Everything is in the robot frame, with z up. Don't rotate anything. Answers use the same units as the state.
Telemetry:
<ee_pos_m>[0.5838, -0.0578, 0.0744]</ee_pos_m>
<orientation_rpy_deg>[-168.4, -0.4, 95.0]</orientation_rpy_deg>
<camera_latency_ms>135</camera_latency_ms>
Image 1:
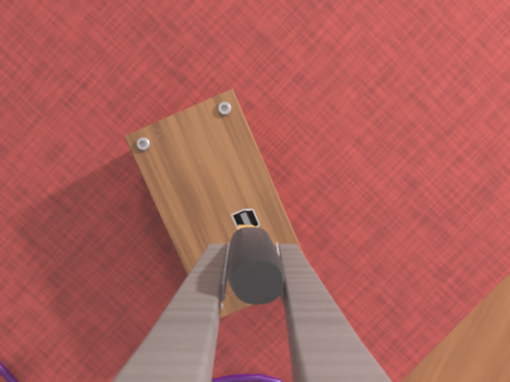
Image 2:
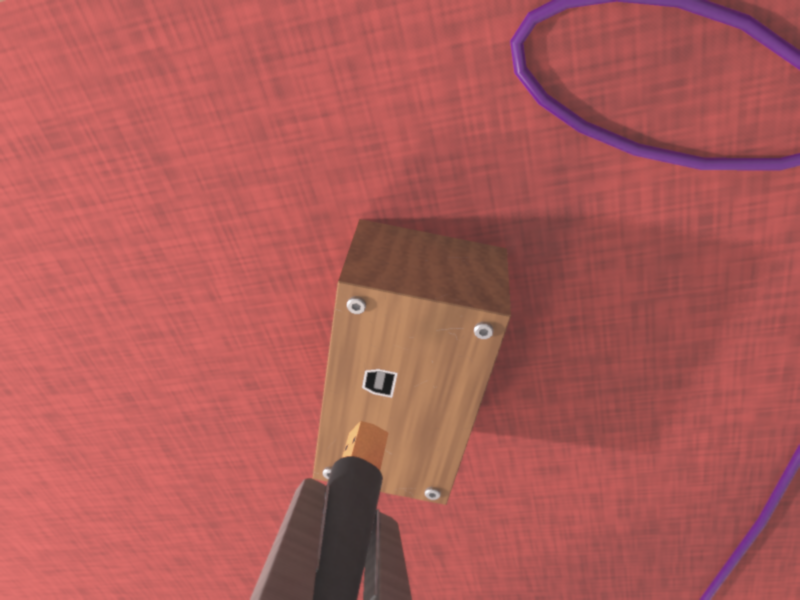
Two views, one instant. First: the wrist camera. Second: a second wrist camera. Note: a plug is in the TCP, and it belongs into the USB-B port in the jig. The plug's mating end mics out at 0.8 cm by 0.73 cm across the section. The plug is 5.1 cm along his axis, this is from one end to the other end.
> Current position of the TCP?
[0.5838, -0.0578, 0.0744]
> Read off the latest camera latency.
135 ms
